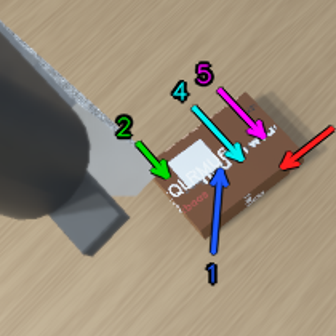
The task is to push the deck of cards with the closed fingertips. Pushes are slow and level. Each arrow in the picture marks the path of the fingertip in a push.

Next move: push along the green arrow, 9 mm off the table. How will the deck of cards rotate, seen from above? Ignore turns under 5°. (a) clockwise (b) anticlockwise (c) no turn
b
